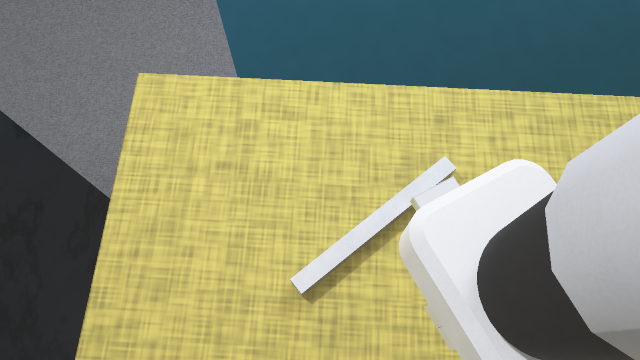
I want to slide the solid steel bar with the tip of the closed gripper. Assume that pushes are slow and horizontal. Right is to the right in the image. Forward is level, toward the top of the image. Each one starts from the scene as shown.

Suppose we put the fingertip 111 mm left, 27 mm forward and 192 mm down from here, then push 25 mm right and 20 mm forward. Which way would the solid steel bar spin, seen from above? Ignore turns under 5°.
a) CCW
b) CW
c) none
c

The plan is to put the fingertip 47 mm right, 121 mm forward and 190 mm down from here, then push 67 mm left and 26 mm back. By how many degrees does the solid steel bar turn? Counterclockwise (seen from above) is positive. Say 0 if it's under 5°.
0

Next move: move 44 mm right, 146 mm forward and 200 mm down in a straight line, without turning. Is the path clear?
No.
